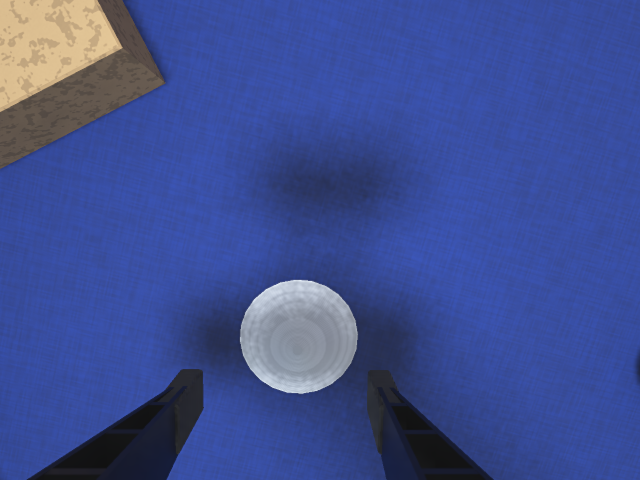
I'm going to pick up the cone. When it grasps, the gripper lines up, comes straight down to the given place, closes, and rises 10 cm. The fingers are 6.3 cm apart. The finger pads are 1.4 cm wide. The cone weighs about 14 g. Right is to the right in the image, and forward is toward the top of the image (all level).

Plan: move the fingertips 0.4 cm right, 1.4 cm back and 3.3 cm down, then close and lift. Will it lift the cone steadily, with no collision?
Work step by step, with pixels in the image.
Open fingertips: [235, 380] and [365, 381]
Their height above the table: 1.0 cm
Way in: clear.
The fingers overlap it by 0.1 cm from their tips.
They meet a corner or a slope.
That's too steep for friction to hold.
Answer: No.
